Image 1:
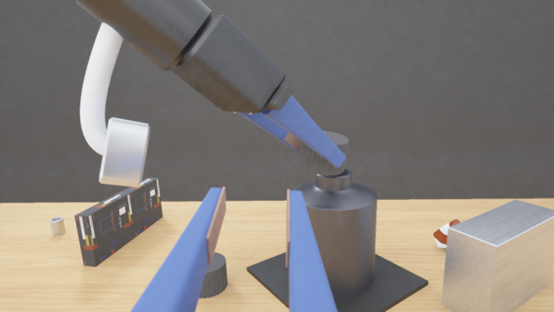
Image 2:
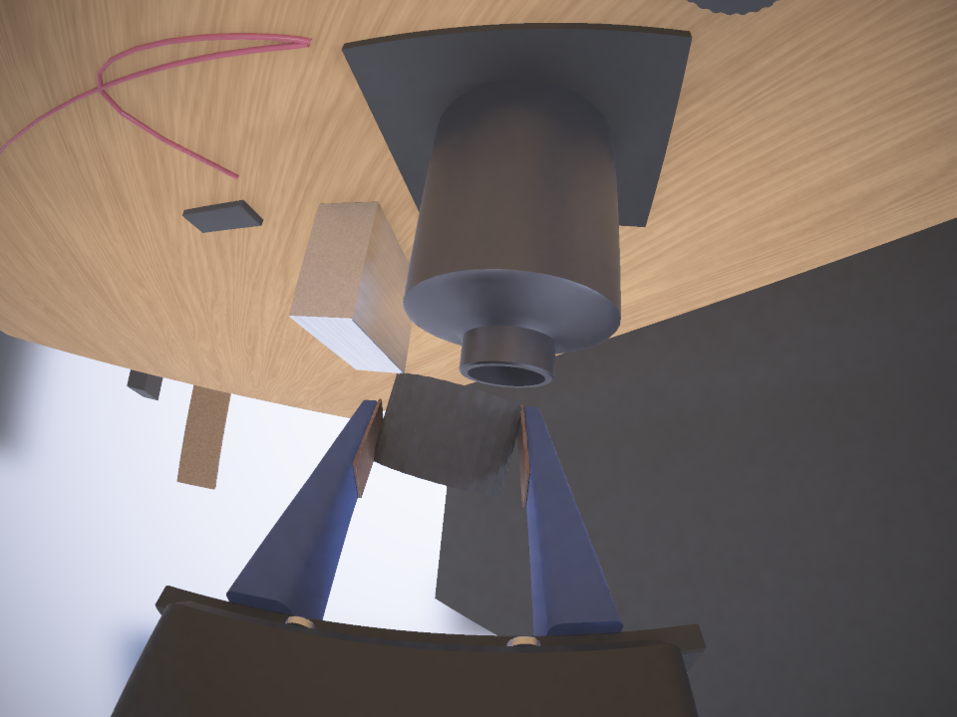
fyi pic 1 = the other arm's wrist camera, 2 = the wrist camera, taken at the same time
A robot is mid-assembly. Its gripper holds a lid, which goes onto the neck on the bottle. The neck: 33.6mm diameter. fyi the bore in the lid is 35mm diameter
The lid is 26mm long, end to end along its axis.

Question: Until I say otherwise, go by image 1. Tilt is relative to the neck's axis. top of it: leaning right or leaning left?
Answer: right

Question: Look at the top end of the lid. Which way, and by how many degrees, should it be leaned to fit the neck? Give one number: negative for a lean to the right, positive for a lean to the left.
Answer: +9°

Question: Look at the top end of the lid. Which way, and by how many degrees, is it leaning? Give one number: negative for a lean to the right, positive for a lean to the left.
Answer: -9°

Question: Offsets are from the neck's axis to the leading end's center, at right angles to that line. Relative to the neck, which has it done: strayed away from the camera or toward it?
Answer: toward

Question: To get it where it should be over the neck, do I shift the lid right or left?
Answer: right

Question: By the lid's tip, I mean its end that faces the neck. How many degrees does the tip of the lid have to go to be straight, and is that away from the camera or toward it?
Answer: 6°, toward the camera

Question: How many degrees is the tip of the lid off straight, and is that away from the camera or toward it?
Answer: 6°, away from the camera
